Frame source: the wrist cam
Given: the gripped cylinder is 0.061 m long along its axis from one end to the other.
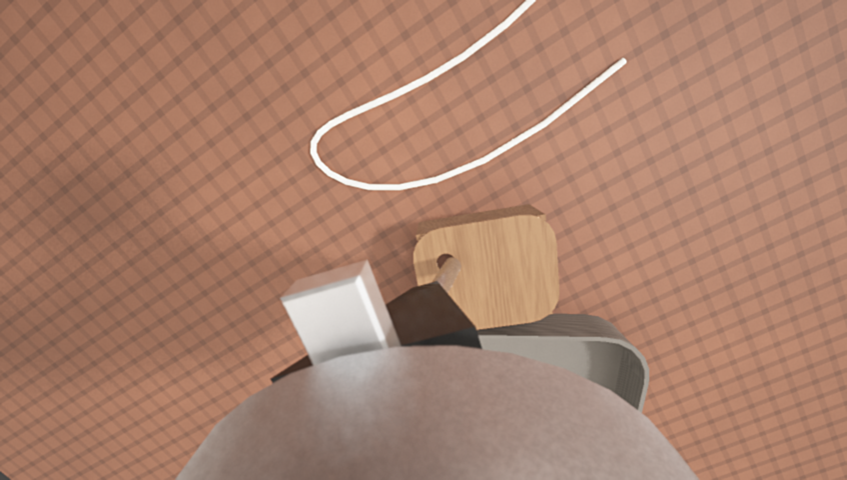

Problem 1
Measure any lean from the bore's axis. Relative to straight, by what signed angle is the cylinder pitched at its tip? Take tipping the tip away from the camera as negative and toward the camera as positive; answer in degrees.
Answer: +4°
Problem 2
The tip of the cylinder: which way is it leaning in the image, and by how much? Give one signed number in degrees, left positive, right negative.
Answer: -18°
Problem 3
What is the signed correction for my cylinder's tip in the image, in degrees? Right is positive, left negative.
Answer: -18°
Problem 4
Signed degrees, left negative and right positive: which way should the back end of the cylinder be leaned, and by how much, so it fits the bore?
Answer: +18°
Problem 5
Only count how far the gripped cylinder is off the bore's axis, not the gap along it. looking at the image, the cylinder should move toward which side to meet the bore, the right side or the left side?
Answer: the left side
